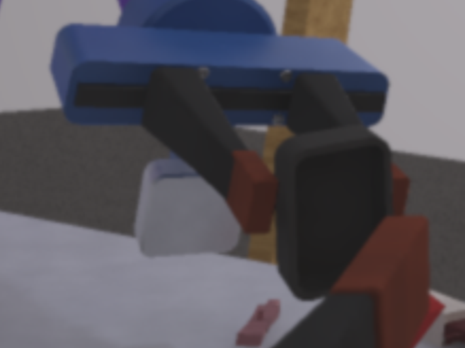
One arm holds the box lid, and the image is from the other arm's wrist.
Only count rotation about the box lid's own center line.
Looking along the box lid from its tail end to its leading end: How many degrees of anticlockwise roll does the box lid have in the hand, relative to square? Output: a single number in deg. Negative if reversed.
-11
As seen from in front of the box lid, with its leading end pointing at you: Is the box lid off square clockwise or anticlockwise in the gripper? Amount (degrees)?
anticlockwise, 11 degrees
